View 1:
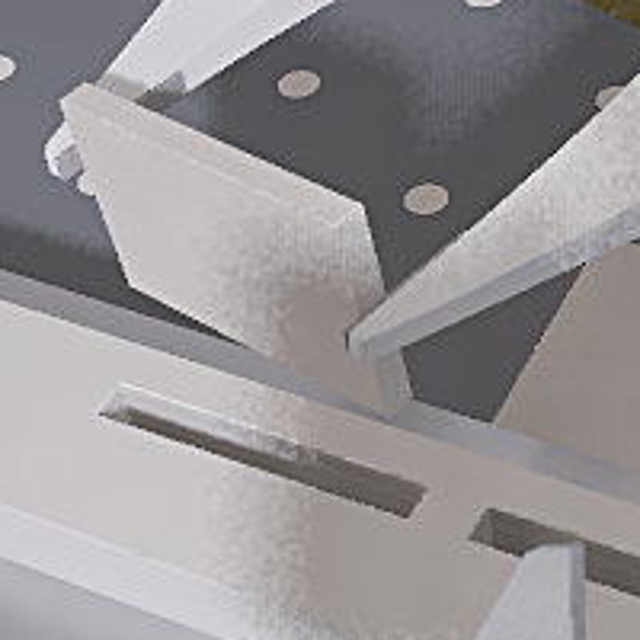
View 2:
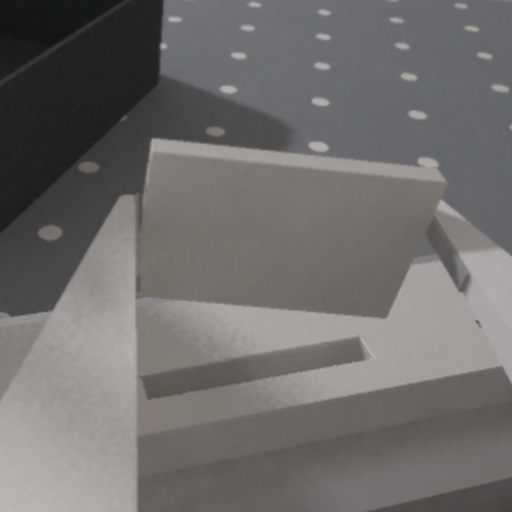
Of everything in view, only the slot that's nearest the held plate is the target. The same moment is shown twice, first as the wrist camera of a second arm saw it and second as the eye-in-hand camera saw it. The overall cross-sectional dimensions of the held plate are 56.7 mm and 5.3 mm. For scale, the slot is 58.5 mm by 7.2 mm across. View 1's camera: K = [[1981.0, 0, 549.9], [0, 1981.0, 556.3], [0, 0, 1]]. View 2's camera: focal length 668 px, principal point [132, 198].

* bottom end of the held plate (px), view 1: [265, 339]
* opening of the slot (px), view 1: [258, 448]
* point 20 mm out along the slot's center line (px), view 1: [237, 361]
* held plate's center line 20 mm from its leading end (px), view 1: [232, 237]
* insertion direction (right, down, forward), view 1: [0.05, 0.63, 0.77]
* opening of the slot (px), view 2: [259, 366]
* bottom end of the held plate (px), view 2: [257, 299]
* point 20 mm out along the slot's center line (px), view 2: [272, 306]
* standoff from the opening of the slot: 25 mm
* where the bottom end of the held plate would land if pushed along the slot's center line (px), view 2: [243, 375]
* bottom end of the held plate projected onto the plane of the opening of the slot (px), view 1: [291, 449]

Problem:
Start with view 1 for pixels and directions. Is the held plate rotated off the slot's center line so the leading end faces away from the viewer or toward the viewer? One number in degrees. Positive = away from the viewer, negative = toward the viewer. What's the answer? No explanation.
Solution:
-4

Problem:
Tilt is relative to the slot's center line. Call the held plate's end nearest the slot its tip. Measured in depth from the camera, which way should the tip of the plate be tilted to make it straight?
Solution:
Away from the camera

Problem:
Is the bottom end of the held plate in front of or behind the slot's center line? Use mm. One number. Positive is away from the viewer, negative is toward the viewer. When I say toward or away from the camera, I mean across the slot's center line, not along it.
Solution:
-2

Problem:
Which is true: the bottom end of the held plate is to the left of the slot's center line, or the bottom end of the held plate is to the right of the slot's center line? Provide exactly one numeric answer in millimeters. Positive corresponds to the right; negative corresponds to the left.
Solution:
5

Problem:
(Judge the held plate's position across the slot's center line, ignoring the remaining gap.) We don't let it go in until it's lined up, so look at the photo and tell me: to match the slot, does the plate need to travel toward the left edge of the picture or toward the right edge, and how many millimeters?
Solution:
Toward the left edge, 5 mm

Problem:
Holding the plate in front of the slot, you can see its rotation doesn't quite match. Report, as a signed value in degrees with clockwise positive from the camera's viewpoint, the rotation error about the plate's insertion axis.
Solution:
+14 degrees
